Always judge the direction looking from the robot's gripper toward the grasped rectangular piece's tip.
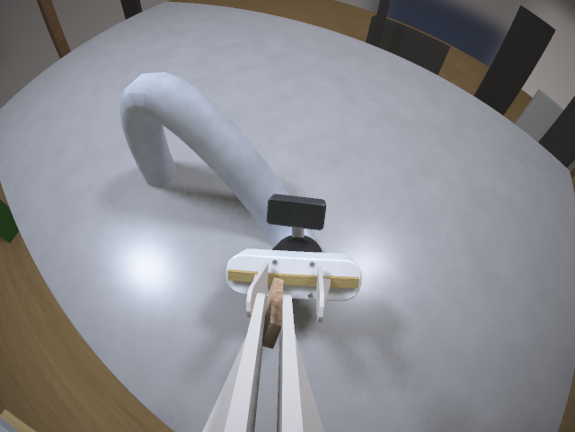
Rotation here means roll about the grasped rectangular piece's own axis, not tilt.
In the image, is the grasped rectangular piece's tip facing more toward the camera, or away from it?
away
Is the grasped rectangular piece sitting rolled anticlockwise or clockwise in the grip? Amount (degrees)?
13° clockwise
